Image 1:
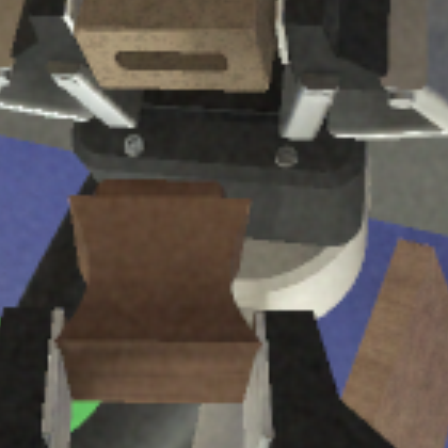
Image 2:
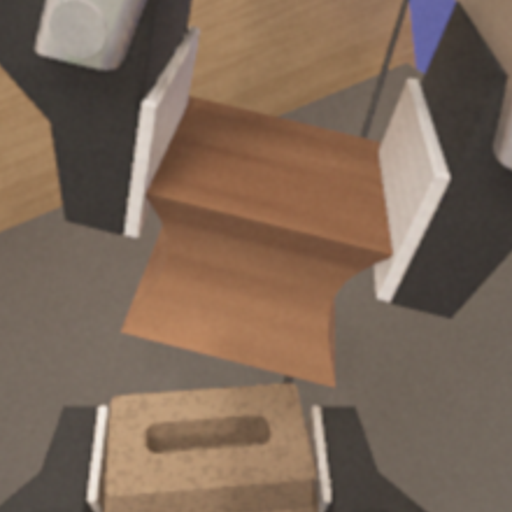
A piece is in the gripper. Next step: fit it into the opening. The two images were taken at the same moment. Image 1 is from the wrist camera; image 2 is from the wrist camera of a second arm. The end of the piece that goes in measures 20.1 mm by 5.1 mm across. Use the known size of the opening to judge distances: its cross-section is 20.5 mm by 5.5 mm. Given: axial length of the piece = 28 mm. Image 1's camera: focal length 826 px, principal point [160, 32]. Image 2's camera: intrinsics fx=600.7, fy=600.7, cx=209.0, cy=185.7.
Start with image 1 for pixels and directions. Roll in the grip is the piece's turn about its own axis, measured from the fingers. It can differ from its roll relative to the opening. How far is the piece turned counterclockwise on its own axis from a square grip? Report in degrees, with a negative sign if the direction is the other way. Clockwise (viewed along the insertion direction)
0

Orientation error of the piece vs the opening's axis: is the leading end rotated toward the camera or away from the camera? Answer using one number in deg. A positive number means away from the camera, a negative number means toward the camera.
5

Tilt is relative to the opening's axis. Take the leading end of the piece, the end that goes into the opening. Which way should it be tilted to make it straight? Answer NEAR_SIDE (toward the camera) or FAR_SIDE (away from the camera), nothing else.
NEAR_SIDE

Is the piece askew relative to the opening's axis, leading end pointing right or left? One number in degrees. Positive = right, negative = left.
-10

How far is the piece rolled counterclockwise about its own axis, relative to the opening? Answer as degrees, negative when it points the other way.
-14

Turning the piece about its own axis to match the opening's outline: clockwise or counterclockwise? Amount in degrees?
counterclockwise, 14°
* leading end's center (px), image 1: [160, 188]
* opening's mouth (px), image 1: [170, 61]
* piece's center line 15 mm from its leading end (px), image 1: [159, 278]
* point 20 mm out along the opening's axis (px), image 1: [147, 160]
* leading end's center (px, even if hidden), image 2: [227, 334]
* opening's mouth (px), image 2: [207, 433]
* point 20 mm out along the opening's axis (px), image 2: [205, 354]
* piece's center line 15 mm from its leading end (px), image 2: [251, 253]
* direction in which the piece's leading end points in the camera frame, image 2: [-0.18, 0.81, 0.55]
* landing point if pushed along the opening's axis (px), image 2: [226, 434]
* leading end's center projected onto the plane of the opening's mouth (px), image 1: [188, 63]

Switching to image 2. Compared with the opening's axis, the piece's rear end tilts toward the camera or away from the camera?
away

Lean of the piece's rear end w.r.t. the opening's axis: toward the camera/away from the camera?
away
